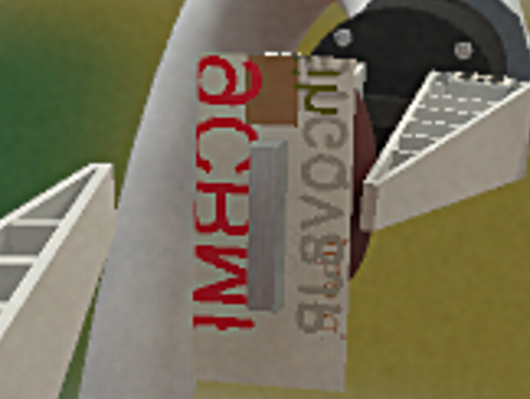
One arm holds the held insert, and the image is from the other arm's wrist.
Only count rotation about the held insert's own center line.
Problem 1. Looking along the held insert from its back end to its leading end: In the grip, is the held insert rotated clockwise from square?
yes
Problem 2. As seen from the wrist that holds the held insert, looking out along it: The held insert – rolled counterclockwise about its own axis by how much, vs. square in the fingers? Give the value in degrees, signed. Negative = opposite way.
-4
